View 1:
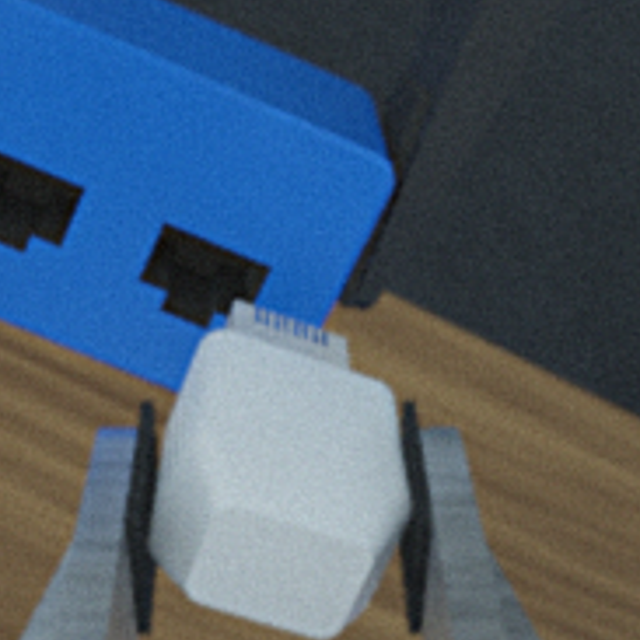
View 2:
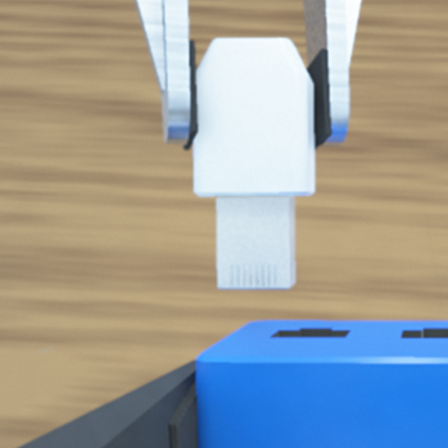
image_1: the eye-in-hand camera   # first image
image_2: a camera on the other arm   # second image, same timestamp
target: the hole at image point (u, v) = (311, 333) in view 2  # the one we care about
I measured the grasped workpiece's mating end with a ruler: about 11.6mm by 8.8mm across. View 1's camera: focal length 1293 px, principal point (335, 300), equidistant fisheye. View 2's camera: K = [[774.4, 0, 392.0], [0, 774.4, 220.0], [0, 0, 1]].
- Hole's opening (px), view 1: (204, 273)
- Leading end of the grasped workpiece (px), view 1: (279, 346)
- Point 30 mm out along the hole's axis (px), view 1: (186, 408)
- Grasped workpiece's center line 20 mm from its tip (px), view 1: (278, 443)
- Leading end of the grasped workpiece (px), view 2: (257, 286)
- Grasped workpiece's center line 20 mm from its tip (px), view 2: (256, 165)
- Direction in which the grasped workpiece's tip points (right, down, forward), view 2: [0.00, 1.00, 0.03]
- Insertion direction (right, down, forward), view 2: [0.01, 1.00, 0.03]
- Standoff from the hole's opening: 8 mm
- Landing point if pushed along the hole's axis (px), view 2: (258, 332)
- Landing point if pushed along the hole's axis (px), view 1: (279, 316)

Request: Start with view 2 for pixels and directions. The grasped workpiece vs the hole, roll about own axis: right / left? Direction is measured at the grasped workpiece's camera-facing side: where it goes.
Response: Right

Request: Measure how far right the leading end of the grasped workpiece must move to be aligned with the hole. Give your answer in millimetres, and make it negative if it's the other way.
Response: 9

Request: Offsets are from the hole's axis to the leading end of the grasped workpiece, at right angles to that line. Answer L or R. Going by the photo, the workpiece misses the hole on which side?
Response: L

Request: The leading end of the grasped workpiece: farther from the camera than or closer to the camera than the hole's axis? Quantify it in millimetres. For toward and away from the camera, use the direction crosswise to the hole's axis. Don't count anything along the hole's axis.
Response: 3 mm farther

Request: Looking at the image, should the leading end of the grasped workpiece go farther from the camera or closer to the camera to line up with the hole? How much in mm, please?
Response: 3 mm closer

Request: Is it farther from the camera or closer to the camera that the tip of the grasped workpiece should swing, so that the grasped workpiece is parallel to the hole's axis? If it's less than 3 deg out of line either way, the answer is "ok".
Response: ok

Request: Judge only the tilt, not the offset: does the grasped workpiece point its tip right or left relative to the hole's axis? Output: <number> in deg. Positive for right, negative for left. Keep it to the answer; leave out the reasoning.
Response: -0.2

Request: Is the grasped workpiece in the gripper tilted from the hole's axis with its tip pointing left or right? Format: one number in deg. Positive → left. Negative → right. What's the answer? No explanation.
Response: 0.2

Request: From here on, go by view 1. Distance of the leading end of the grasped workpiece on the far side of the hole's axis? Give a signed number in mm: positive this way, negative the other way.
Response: 4
